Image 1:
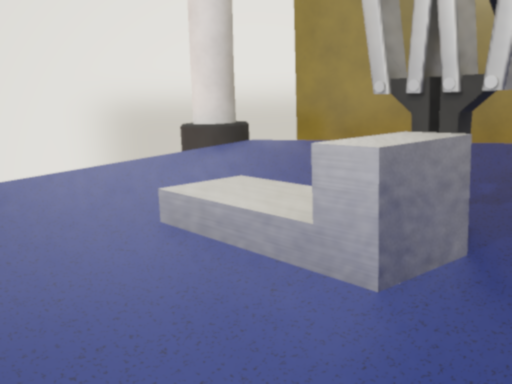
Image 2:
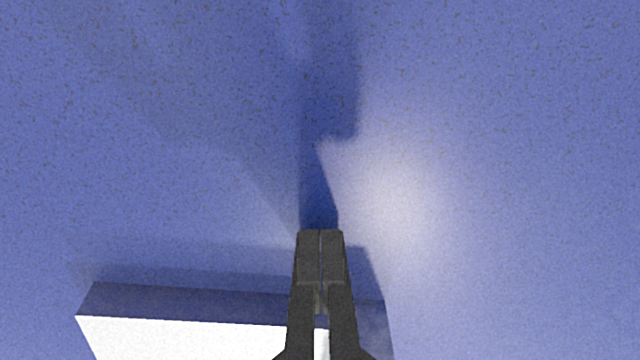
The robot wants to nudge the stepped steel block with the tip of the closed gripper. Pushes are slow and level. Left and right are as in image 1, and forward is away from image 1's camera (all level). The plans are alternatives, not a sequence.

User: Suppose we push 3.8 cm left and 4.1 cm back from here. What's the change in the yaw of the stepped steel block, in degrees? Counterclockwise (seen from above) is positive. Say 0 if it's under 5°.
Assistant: -21

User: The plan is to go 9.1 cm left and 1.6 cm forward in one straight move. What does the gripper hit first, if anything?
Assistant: The stepped steel block

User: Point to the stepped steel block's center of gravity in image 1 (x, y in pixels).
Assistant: [311, 208]

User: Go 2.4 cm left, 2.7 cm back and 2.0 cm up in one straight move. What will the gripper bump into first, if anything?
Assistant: The stepped steel block

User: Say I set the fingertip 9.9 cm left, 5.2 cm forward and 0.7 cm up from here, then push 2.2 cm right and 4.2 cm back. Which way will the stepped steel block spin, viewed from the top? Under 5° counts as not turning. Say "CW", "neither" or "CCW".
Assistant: neither

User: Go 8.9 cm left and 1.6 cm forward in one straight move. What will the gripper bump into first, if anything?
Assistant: The stepped steel block

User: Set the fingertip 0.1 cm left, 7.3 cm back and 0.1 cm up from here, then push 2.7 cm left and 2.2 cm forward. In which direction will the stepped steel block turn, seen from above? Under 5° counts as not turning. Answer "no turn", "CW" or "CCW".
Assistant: no turn

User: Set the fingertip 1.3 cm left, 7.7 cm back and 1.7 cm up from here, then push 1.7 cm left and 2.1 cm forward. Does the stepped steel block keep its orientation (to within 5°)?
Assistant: Yes

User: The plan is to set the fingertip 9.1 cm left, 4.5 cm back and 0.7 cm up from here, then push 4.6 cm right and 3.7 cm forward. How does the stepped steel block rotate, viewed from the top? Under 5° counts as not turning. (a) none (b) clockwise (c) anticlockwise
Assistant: b

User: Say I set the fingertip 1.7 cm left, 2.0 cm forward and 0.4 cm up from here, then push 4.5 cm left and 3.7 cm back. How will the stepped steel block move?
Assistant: It slides, and turns counterclockwise by about 25° (seen from above).

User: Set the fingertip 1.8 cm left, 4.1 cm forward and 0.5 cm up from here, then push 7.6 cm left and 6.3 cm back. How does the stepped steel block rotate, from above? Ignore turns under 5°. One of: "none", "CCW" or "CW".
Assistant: CCW

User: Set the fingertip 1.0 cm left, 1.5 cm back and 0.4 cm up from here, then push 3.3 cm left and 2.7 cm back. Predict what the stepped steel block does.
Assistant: It slides, and turns clockwise by about 25° (seen from above).

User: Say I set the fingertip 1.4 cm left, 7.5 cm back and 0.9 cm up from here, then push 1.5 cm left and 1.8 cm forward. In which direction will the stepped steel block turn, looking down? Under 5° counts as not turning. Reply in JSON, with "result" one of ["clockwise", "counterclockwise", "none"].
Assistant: {"result": "none"}
